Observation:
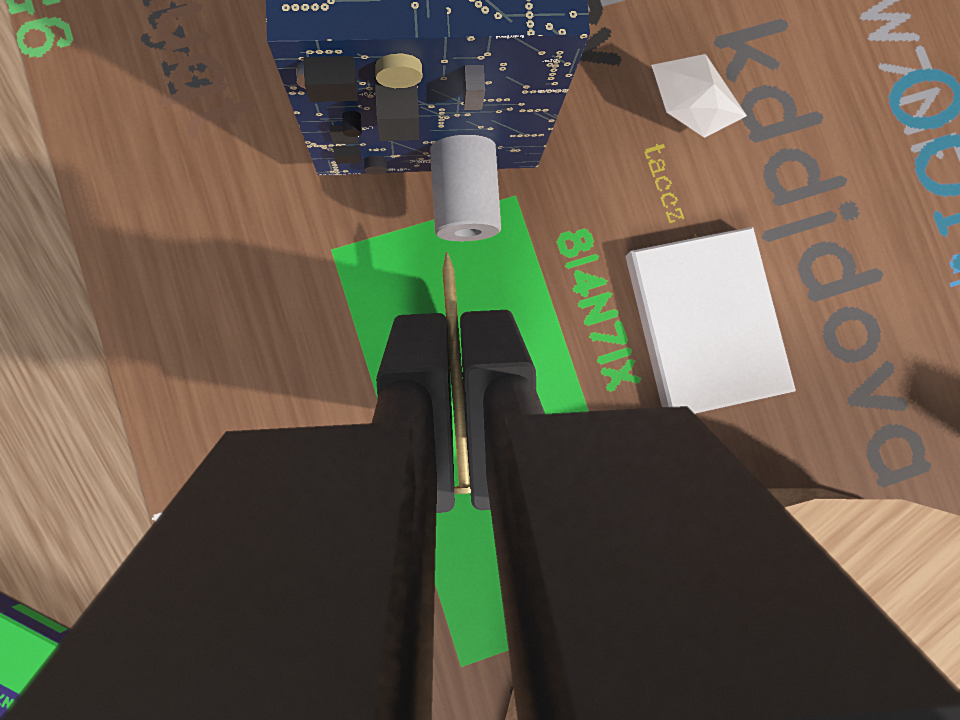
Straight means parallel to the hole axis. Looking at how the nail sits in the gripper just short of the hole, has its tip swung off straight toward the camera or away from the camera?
Its tip has swung 3° toward the camera.
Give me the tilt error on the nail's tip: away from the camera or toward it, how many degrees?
Toward the camera, 3°
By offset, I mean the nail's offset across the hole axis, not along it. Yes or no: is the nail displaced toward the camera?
No
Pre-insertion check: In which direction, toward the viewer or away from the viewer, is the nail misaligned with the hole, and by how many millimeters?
Away from the viewer, 3 mm
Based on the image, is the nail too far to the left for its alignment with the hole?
Yes
